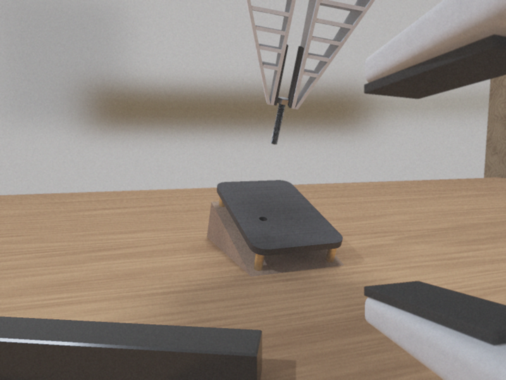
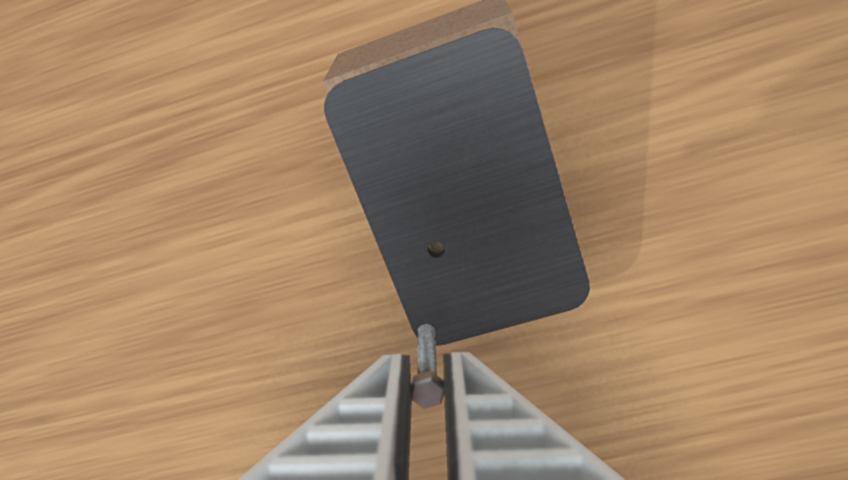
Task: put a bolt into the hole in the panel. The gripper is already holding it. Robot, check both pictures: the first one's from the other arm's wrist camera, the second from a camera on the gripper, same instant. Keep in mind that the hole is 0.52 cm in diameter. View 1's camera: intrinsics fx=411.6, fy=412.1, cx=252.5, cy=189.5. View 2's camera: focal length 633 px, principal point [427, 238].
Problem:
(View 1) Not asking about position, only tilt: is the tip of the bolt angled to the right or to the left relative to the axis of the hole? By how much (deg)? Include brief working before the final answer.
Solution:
Tip at [273, 143]
20 mm back along its center line: [281, 108]
If it were straight, that would be at [278, 108]
The difference has a component of 2.5 px to the right
At about 1.86 px/mm, that's 2.5 / 1.86 = 1.3 mm
Its rear end leans asin(1.3 / 20) = 4° that way, so its tip points to the left
Answer: 4° left

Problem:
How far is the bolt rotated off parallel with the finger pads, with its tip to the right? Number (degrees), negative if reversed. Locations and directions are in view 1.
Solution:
-1

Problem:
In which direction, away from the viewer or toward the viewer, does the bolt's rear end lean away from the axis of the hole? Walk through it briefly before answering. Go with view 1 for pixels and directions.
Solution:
If it were straight, the bolt would be seen about 72° from end-on
It's seen about 75° from end-on
Its rear end leans 75 - 72 = 3° away from the viewer, so its tip points toward the viewer
Answer: away

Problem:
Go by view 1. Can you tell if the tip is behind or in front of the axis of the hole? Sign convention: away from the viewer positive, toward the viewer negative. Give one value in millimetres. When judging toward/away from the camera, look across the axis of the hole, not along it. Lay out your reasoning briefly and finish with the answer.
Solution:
View 1: tip at [273, 143], hole at [263, 218]
View 2: tip at [426, 331], hole at [436, 249]
Let g be the gap along the axis, d the offset away from view 1's camera, and s the offset to the right in view 1
s ≈ 0.0 mm
In view 1 it looks 42.3 mm out along the axis: 0.88 g + 0.48 d = 42.3
In view 2 it looks 18.9 mm out along the axis: 0.4 g - 0.92 d - 0.02 s = 18.9
Solving: g = 47.9 mm, d = 0.3 mm
Answer: 0.3
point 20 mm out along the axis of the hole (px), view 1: [267, 189]
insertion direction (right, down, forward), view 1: [-0.11, 0.90, 0.42]
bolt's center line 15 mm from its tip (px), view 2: [427, 365]
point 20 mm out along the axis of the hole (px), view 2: [432, 278]
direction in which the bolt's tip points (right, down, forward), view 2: [-0.01, -0.33, 0.94]
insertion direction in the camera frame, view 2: [0.06, -0.38, 0.92]
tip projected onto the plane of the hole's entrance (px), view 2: [436, 249]
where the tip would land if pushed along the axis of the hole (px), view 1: [263, 218]

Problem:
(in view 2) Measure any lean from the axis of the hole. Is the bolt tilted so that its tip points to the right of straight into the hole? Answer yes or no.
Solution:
no

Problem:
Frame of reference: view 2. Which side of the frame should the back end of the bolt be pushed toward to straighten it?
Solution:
Left
